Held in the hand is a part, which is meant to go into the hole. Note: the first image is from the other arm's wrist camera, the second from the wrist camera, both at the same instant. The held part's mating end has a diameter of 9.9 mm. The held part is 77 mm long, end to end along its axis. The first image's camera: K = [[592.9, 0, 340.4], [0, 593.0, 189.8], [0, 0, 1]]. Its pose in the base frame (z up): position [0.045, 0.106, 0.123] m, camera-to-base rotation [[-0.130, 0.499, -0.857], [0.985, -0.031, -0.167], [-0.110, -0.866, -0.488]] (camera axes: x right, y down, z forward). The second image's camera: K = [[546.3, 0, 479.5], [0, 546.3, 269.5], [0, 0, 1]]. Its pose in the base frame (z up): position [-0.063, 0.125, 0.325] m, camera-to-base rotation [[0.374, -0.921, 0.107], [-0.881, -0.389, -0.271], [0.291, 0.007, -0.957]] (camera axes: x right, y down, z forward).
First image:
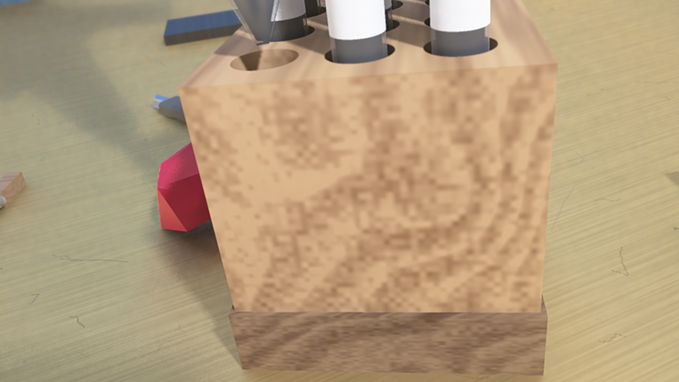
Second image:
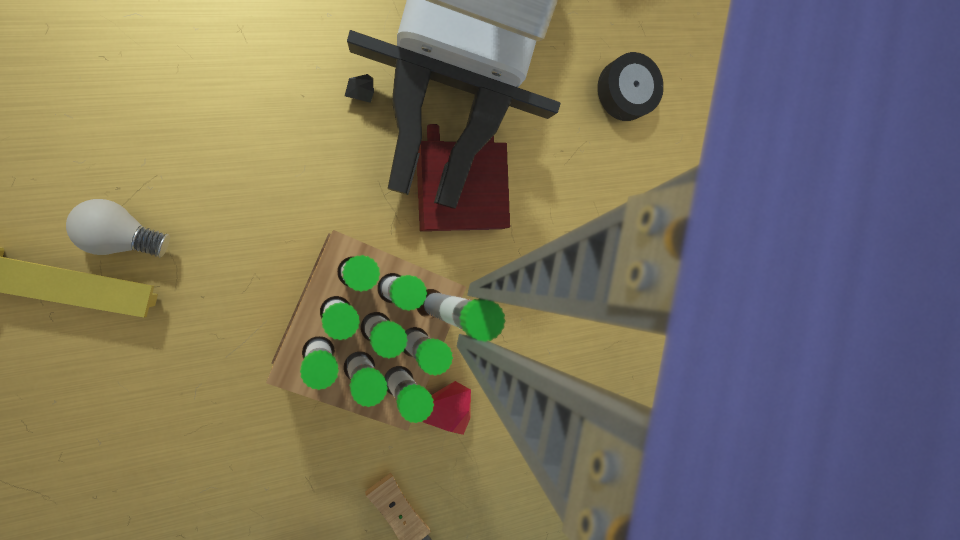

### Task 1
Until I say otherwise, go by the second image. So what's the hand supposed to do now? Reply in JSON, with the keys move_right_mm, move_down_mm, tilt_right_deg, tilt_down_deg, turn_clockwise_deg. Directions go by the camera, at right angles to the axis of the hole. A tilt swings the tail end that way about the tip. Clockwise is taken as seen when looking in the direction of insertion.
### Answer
{"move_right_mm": 0.2, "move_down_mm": 0.4, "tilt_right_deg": 0, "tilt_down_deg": 0, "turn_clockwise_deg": 0}

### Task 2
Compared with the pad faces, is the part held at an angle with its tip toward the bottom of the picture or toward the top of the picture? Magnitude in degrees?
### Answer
0 degrees

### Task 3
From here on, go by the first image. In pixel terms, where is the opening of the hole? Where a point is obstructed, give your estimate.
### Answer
(264, 59)

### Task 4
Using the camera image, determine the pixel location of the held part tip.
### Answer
(262, 43)

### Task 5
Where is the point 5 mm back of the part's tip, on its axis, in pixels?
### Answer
(257, 16)

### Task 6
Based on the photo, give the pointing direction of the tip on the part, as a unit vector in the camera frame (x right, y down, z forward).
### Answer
[0.11, 0.87, 0.49]

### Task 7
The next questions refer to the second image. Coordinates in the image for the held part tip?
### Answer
(431, 303)

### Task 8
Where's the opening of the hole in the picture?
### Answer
(430, 303)

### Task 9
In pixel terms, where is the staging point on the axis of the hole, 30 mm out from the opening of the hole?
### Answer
(446, 308)

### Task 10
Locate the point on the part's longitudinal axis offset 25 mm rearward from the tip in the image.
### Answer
(444, 307)

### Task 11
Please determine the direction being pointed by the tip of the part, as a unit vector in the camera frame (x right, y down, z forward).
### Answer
[-0.29, -0.01, 0.96]

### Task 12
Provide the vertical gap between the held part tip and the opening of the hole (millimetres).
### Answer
3 mm

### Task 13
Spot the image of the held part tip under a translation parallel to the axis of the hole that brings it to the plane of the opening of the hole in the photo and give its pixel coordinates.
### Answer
(430, 302)

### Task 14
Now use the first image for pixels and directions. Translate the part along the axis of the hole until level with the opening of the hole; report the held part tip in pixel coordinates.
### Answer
(265, 59)
